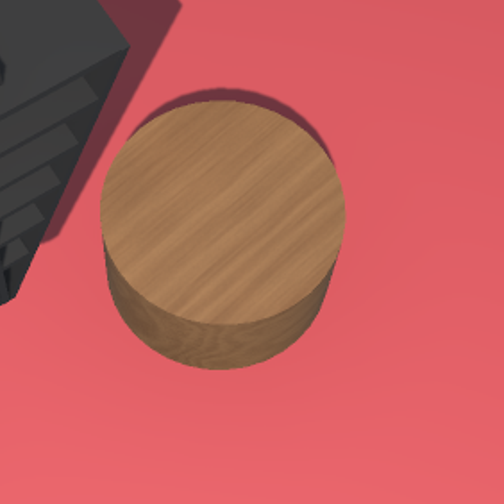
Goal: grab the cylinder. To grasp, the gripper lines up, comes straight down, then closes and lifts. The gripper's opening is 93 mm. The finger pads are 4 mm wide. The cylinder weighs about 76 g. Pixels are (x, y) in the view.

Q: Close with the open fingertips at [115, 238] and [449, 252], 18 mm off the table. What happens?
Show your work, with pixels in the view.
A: Way in: a finger hits the cylinder at [107, 203].
Answer: A finger hits the cylinder on the way in.
